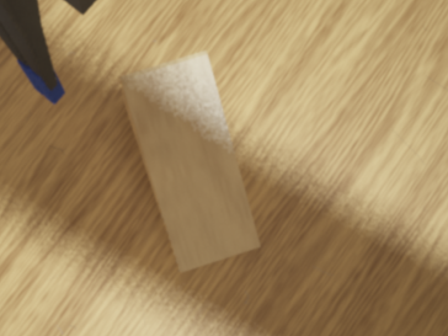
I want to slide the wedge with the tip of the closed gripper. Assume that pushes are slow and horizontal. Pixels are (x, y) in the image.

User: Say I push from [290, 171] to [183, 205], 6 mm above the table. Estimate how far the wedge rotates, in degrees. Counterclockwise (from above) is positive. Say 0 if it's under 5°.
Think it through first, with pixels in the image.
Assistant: In the image, it goes mostly left.
The center of mass is at [183, 144].
The push's line passes below the center of mass.
Pushing left, below the center of mass, turns it clockwise.
Answer: -38
